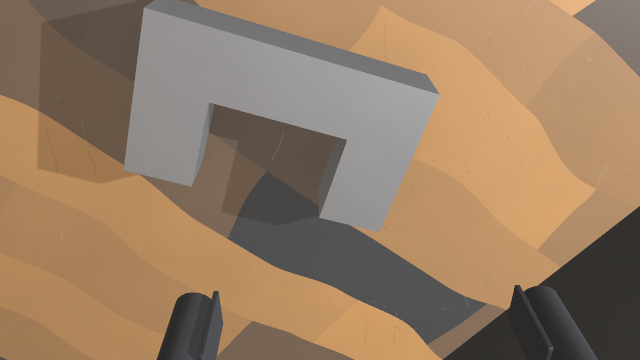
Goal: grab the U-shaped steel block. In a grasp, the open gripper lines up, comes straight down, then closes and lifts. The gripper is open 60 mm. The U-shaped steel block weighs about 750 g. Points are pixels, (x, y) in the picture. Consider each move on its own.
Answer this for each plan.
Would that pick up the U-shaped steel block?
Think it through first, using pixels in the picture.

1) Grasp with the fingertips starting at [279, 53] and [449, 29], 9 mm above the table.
Way in: a finger hits the U-shaped steel block at [277, 77].
Answer: No

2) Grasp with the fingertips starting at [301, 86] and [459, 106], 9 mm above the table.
Way in: a finger hits the U-shaped steel block at [297, 109].
Answer: No
